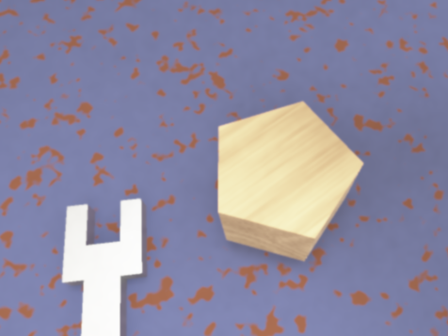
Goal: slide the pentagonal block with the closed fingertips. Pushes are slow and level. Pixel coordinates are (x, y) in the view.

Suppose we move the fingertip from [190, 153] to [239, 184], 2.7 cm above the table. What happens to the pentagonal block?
It slides, and turns counterclockwise by about 15° (seen from above).
